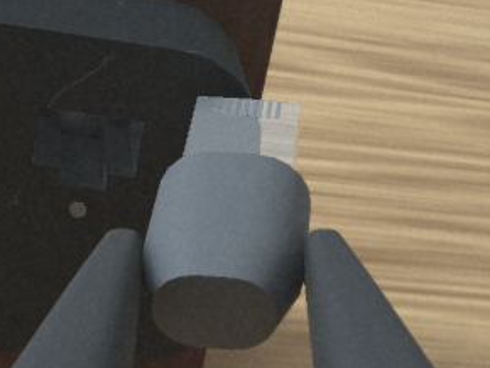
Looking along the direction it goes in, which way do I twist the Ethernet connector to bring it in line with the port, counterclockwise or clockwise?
Twist it 11° clockwise.
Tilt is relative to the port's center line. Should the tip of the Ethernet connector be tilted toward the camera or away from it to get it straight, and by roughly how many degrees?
Away from the camera, 7°
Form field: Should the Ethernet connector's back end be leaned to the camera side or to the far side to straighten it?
The back end should be leaned 7° to the camera side.
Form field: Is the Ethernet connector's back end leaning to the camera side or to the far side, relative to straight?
The back end leans 7° to the far side.
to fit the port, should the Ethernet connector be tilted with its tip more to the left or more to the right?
left
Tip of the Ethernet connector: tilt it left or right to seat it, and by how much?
Left by 13°
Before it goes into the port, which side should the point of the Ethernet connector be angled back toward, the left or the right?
It should be angled back toward the left.
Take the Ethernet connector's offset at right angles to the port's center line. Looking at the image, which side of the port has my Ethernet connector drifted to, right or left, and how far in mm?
Right, 19 mm
